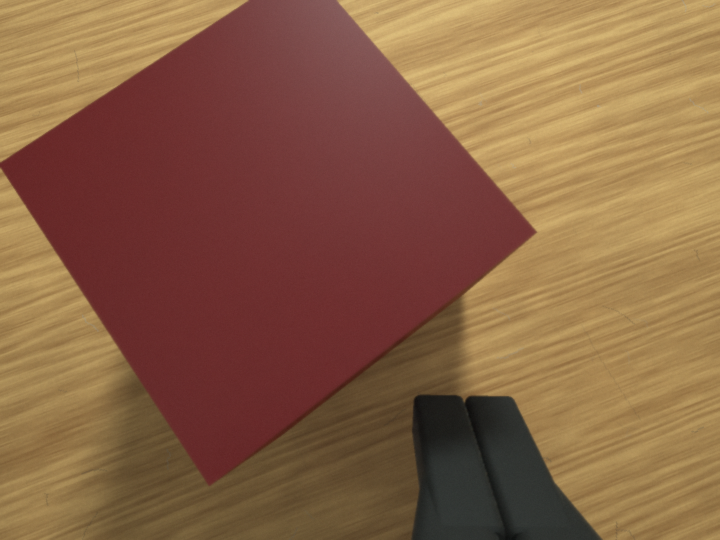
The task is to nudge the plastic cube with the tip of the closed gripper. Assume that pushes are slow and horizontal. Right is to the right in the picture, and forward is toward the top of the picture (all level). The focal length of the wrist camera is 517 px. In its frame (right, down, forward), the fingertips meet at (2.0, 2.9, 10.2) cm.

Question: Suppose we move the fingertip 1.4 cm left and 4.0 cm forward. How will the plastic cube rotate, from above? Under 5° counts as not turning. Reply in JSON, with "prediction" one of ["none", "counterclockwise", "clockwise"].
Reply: {"prediction": "counterclockwise"}

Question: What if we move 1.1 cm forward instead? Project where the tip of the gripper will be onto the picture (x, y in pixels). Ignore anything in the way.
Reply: (460, 360)
